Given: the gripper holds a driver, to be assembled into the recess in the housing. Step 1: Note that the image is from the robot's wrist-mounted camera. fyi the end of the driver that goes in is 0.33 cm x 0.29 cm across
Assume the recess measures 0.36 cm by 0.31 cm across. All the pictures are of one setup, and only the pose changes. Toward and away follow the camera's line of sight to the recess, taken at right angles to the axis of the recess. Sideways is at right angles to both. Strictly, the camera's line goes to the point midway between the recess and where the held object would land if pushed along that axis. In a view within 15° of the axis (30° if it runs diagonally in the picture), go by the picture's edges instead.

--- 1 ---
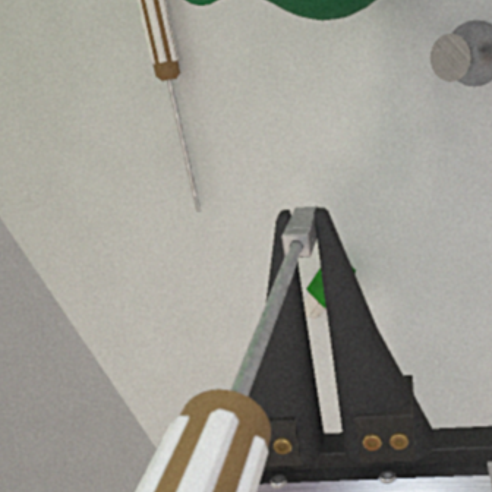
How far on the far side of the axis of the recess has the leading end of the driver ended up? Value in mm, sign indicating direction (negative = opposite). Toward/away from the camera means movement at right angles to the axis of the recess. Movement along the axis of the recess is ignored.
0.0
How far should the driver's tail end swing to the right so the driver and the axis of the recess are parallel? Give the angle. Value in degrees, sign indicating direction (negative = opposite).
0
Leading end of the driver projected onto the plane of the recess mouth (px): (296, 246)
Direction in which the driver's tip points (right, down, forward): [0.06, -0.46, 0.89]

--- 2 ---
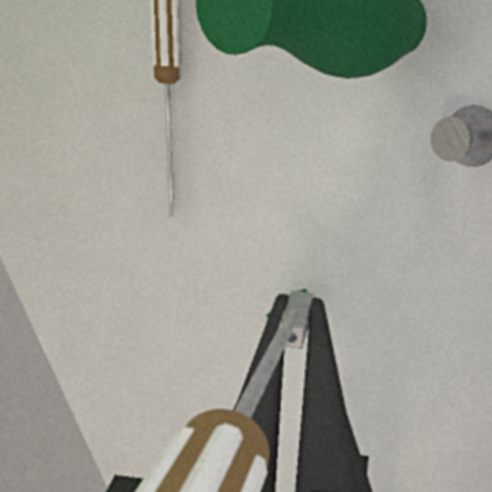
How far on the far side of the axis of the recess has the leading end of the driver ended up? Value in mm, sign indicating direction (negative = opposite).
-7.3
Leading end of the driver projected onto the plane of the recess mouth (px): (293, 313)
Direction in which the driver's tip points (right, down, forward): [0.05, -0.30, 0.95]

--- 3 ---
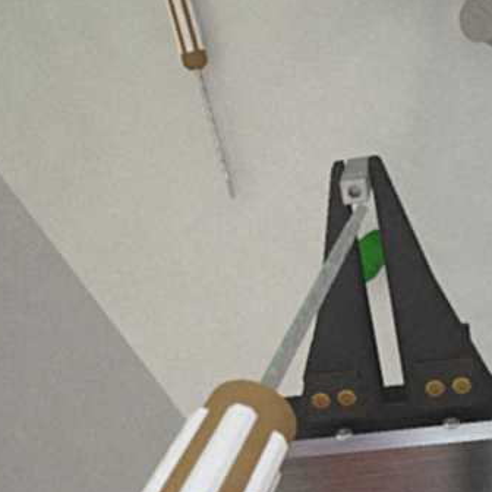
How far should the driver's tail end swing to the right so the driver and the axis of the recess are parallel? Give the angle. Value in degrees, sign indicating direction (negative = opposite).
+7
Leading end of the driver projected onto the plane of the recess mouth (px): (365, 193)
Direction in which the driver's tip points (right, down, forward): [0.21, -0.53, 0.82]

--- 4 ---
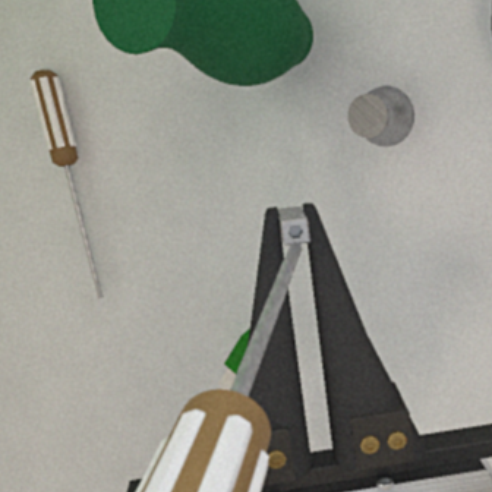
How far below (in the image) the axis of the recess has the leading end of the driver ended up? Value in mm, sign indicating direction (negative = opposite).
+3.8
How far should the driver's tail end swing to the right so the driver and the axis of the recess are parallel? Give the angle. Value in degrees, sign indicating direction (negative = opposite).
+12
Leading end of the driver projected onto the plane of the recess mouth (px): (296, 246)
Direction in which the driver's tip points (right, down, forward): [0.06, -0.46, 0.89]

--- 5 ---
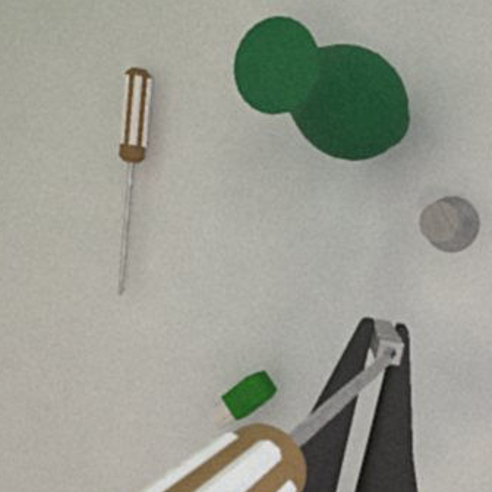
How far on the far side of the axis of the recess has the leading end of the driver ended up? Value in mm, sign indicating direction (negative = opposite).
-1.1
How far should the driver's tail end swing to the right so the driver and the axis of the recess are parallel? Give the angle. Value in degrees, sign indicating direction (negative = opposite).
+18
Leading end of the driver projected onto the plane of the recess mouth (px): (383, 352)
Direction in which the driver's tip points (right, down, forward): [0.27, -0.18, 0.95]

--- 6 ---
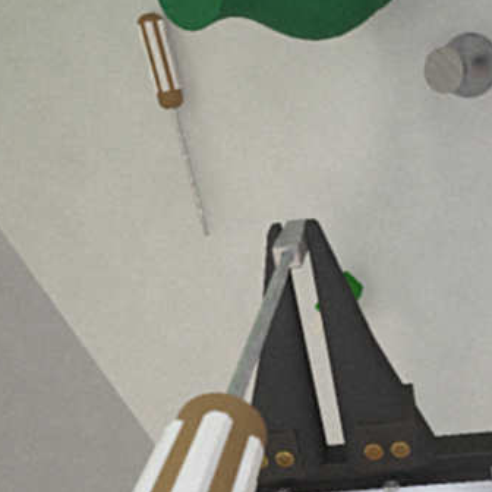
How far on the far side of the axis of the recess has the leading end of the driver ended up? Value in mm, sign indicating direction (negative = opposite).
0.0
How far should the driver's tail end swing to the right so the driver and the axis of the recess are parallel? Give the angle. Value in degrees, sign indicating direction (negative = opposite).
-2
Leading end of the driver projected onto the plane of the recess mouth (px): (286, 257)
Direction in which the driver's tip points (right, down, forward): [0.04, -0.43, 0.90]

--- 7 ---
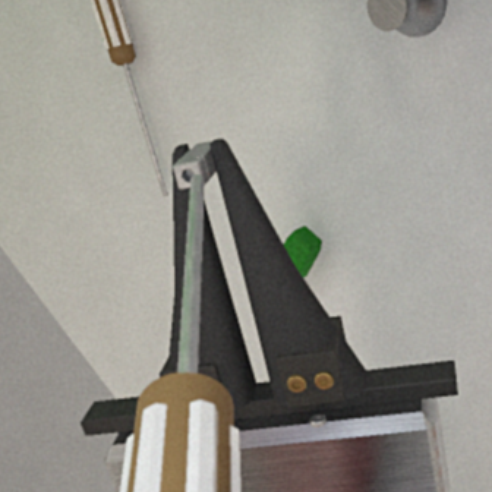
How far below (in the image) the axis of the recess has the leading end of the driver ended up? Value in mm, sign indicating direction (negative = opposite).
-0.4
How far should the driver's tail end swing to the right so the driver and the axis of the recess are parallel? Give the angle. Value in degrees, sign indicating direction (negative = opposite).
-12
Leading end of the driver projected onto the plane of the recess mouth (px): (201, 174)
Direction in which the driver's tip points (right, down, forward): [-0.15, -0.60, 0.79]

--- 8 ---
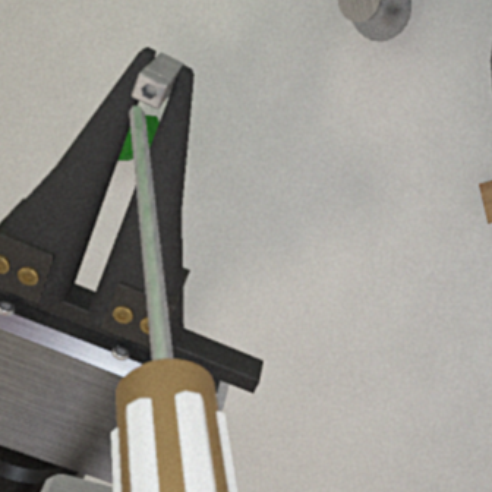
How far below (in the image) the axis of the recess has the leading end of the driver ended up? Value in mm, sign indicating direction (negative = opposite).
+1.2
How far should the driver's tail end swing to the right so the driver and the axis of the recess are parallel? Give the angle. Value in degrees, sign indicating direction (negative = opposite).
-14
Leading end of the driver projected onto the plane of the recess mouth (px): (149, 97)
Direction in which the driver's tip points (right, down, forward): [-0.25, -0.72, 0.65]
